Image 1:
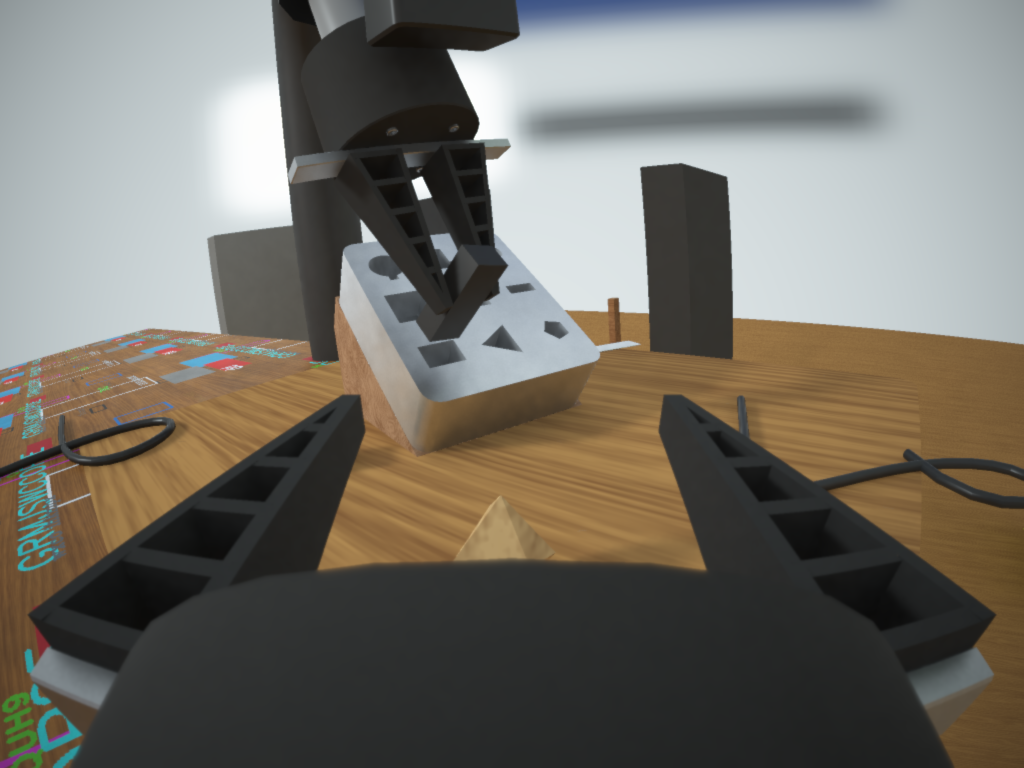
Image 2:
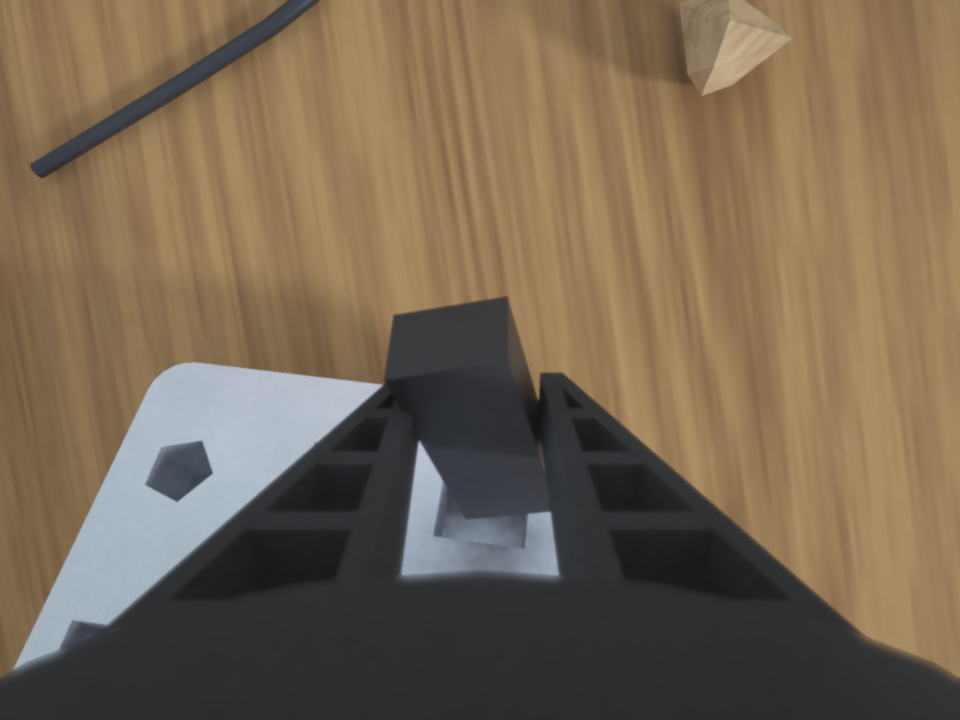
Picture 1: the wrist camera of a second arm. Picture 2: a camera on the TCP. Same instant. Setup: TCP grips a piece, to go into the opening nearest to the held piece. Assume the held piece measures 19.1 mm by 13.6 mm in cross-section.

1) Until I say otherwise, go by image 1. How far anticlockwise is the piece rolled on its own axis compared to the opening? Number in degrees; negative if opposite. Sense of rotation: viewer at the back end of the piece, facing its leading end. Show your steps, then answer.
Across its leading end, its midline runs from (430, 320) to (444, 340)
Matched to the opening, that would run from (432, 320) to (442, 340)
So it's rolled about 8° anticlockwise
=> 8

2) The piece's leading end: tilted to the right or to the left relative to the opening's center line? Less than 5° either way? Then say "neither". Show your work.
Leading end at (437, 330)
30 mm back along its center line: (466, 284)
If it were straight, that would be at (448, 280)
The difference has a component of 17.9 px to the right
At about 2.2 px/mm, that's 17.9 / 2.2 = 8.1 mm
Its back end leans asin(8.1 / 30) = 16° that way, so its leading end points to the left
=> left

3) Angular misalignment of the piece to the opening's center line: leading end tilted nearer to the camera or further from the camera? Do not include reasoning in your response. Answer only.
nearer

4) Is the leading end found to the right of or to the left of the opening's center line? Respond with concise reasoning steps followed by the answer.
Leading end at (437, 330), opening at (441, 353)
Gap along the axis ≈ 17.5 mm
Pushed straight in, it lands at (431, 355)
Its miss has a component of 9.3 px to the left
Scale that way ≈ 1.95 px/mm
Offset = 9.3 / 1.95 = 4.8 mm
=> left

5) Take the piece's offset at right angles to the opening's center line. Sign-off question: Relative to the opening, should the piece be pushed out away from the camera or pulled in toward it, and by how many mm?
Out away from the camera, 3.2 mm
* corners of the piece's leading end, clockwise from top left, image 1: (415, 321), (445, 318), (458, 338), (429, 342)
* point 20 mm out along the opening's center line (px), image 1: (448, 324)
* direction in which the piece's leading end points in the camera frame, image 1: [-0.51, 0.63, 0.58]
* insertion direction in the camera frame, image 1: [-0.26, 0.67, 0.69]
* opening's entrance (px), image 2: (483, 509)
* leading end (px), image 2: (510, 486)
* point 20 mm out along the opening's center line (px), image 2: (483, 478)
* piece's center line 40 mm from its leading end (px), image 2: (460, 369)
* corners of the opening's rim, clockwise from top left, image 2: (444, 472), (530, 483), (524, 548), (432, 536)
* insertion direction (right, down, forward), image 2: [0.00, 0.53, 0.85]
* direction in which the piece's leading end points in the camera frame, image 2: [0.24, 0.63, 0.74]
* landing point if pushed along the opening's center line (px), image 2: (507, 512)

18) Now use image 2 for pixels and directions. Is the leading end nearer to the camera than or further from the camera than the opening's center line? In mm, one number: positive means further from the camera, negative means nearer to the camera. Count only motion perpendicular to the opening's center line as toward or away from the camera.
-0.4

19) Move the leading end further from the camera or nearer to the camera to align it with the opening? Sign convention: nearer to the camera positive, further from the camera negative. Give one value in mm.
-0.4
